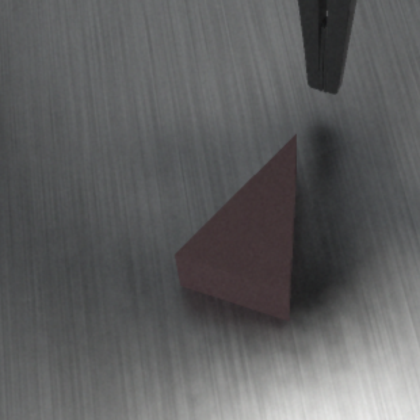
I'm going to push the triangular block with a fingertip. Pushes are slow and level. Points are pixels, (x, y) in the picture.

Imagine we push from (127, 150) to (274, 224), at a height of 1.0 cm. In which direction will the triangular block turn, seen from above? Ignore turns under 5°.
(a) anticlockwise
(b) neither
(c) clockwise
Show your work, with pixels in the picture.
In the picture, it goes mostly right.
The center of mass is at (255, 239).
The push's line passes above the center of mass.
Pushing right, above the center of mass, turns it clockwise.
Answer: c
